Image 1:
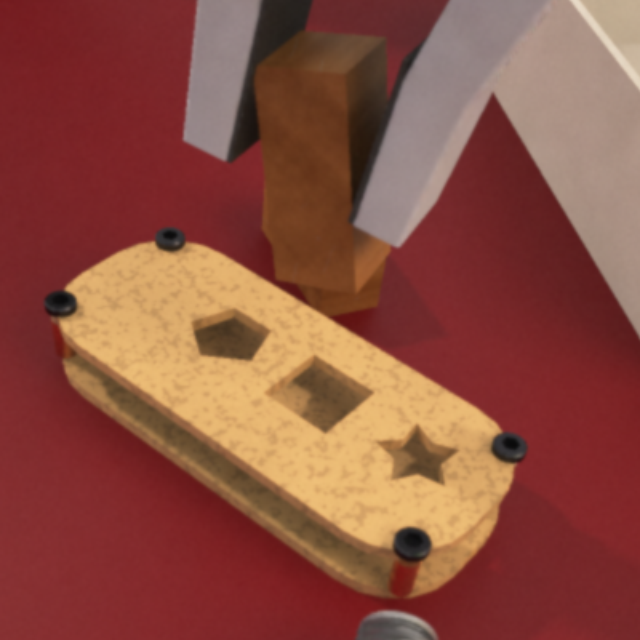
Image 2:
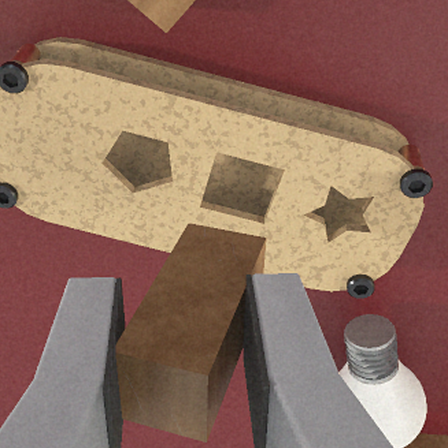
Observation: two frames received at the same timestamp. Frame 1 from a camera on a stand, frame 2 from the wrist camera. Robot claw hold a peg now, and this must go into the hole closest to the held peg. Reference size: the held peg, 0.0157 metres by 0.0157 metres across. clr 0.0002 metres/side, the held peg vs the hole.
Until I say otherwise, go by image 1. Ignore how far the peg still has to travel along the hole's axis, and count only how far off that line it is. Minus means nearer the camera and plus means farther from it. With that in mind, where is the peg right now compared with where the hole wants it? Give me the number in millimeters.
+2.5 mm
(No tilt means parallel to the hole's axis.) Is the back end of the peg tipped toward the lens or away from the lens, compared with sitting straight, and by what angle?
Away from the lens, 6°
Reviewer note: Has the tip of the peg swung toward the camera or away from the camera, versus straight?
The tip has swung 6° toward the camera.
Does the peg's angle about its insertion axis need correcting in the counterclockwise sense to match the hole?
No.
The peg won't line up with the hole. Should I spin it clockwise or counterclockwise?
Spin it 14° clockwise.
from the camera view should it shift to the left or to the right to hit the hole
to the right
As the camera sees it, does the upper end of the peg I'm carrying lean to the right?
No
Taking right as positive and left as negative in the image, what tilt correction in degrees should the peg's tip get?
-10°
